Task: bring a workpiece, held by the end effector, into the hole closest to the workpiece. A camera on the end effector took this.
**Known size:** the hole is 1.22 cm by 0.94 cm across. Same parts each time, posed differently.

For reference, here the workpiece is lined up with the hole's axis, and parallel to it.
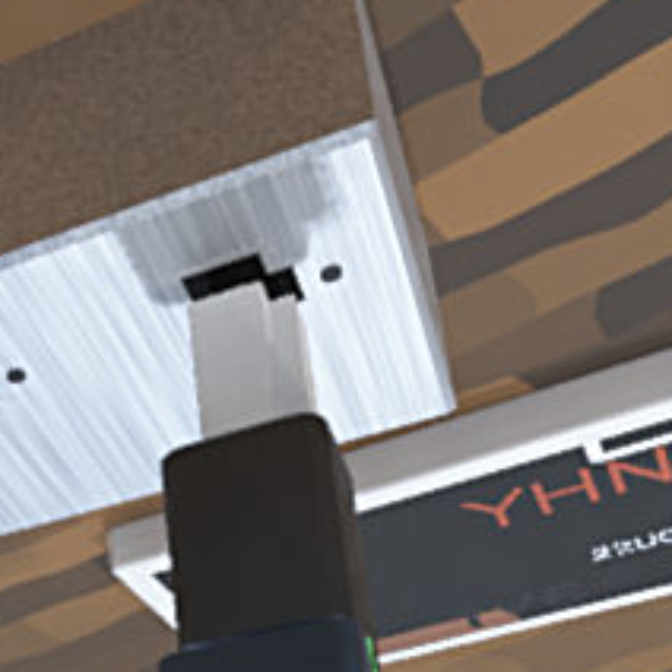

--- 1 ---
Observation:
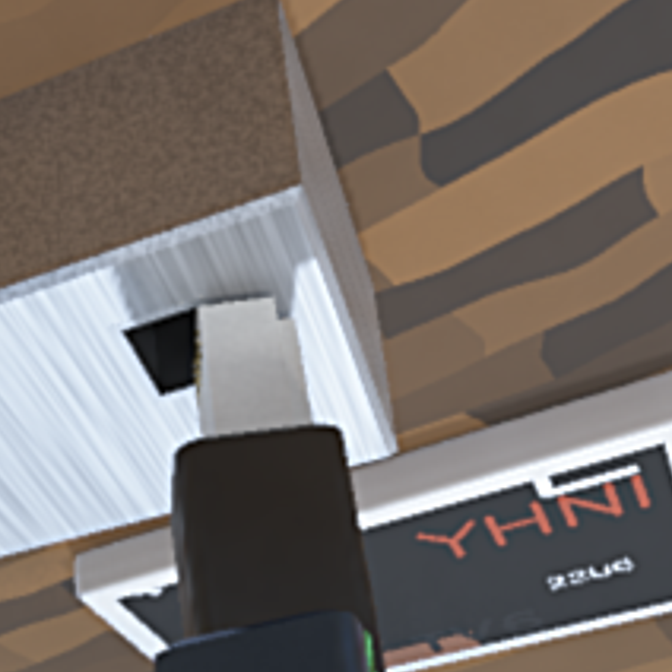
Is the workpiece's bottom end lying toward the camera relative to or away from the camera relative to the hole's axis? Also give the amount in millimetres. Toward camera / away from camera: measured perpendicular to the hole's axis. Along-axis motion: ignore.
Toward, 1.6 mm
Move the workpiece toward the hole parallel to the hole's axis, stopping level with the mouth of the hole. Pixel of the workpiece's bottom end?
x=231, y=333
